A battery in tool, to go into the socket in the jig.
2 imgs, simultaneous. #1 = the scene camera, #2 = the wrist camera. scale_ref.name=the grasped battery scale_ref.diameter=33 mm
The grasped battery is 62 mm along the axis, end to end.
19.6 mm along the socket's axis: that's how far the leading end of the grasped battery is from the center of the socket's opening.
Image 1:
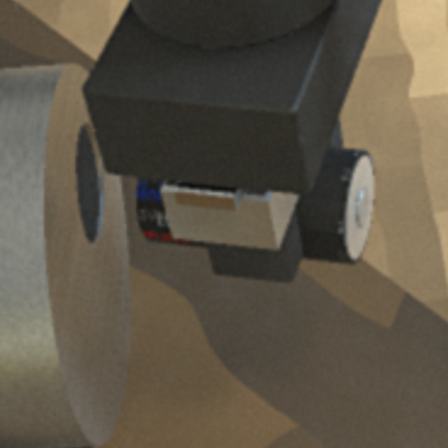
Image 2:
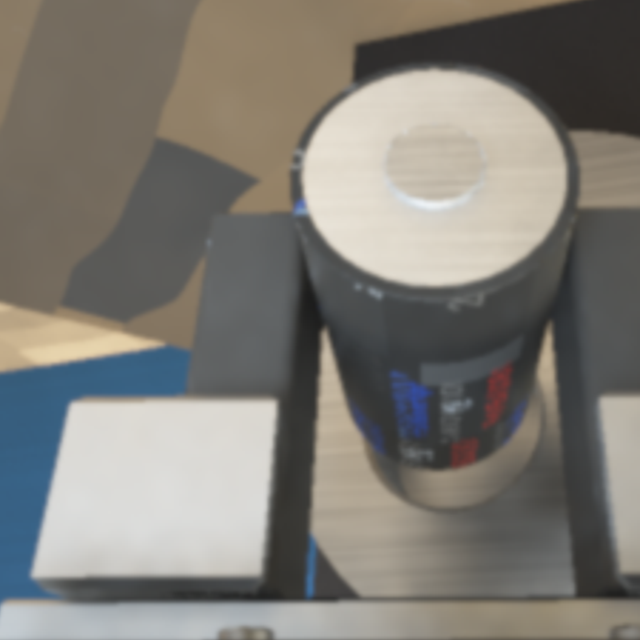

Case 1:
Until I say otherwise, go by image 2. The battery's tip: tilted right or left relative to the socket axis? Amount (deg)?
15° left
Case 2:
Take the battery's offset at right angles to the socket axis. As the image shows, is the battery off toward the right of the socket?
Yes
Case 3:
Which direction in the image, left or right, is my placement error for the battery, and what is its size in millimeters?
Right, 2.5 mm
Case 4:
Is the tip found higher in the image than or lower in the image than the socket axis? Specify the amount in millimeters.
0.3 mm lower
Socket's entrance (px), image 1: [90, 185]
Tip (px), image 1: [157, 185]
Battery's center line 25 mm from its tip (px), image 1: [239, 194]
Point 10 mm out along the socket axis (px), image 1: [125, 182]
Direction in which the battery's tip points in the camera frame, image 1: [-0.98, -0.10, 0.17]
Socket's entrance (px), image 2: [451, 415]
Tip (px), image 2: [437, 377]
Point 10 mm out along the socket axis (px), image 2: [437, 396]
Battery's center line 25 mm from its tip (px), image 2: [436, 312]
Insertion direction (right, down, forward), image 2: [0.28, 0.52, 0.81]
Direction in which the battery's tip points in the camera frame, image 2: [0.02, 0.53, 0.85]
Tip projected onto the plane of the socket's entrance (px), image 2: [463, 415]
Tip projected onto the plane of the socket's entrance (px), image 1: [89, 190]
